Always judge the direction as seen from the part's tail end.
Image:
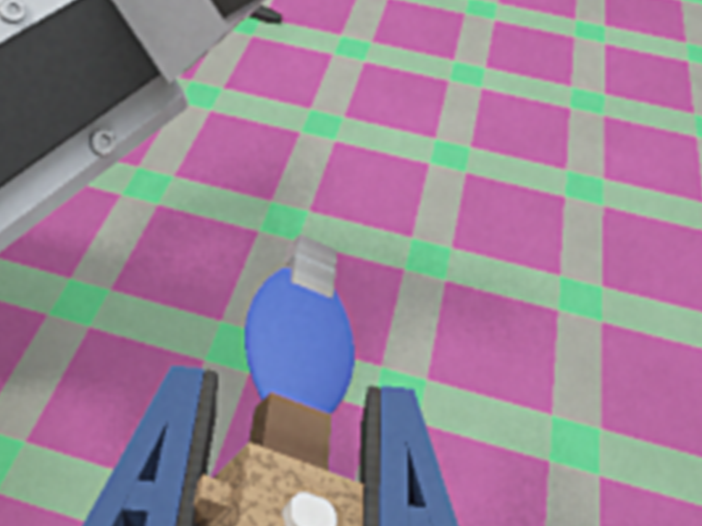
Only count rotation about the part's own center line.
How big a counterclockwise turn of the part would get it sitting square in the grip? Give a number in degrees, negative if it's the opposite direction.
25
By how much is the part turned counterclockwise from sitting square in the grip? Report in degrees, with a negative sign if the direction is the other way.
-25
